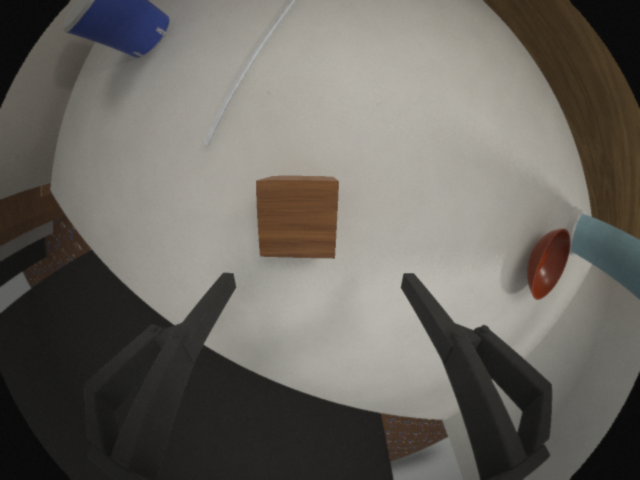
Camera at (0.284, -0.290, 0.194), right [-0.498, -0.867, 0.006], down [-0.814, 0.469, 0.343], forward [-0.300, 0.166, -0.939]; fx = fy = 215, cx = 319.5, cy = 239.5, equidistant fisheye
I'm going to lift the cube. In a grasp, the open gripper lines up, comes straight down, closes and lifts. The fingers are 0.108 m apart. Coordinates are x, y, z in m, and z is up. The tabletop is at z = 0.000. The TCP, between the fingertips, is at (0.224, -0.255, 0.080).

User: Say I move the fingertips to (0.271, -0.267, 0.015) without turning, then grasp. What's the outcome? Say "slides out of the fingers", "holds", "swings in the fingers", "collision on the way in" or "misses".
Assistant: holds

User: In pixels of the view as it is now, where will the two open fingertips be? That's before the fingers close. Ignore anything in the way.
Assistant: (241, 194) and (366, 193)

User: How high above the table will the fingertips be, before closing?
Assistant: 0.015 m
